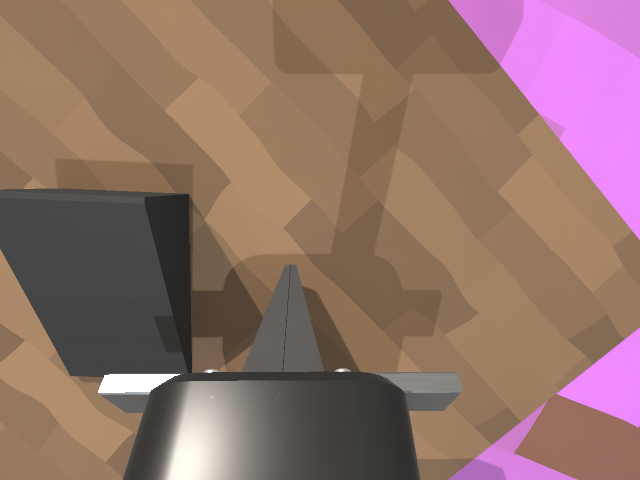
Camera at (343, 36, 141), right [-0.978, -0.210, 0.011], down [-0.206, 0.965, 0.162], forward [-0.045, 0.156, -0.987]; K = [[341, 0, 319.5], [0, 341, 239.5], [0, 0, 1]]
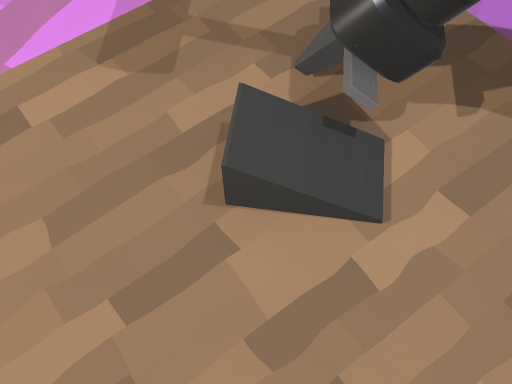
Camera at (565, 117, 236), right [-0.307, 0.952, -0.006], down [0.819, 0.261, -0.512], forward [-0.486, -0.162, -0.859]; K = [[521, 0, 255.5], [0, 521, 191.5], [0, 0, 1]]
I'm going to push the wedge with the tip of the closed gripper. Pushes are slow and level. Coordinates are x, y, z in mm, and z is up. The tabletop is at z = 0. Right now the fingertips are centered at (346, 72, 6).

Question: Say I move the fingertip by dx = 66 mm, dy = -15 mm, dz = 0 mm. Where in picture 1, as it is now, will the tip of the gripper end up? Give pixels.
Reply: (133, 200)

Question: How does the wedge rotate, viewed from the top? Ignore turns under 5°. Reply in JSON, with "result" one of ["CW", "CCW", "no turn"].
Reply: {"result": "CCW"}
